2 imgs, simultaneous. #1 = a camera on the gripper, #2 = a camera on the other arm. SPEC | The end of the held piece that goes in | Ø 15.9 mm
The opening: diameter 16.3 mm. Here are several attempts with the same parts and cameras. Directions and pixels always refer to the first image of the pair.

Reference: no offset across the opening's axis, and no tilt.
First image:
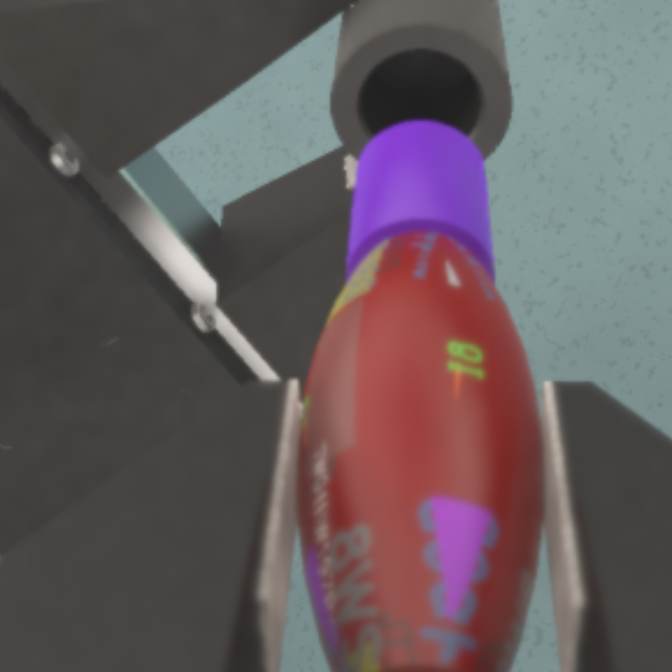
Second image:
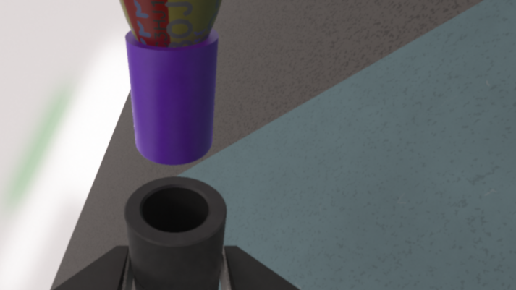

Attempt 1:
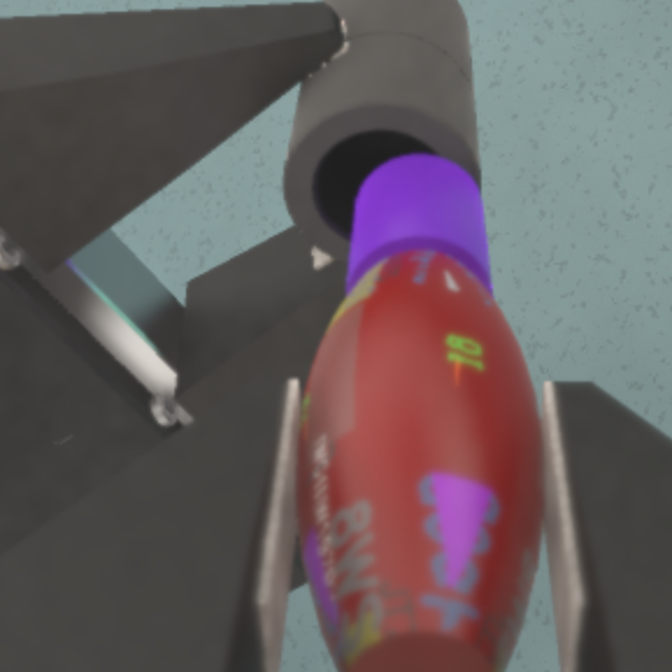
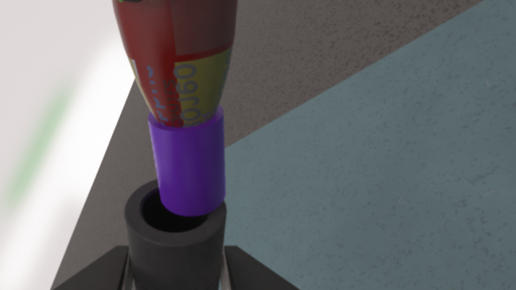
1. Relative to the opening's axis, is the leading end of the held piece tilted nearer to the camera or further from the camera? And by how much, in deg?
Further, 6.1°
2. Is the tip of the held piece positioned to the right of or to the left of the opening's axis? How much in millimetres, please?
Right, 5 mm
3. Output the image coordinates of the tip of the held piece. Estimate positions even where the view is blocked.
(419, 210)
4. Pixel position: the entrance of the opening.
(381, 190)
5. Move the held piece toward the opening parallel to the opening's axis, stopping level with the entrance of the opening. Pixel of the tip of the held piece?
(419, 206)
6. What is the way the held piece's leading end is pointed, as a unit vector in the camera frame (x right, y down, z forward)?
[0.02, -0.44, 0.90]
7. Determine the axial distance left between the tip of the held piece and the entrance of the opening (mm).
1 mm
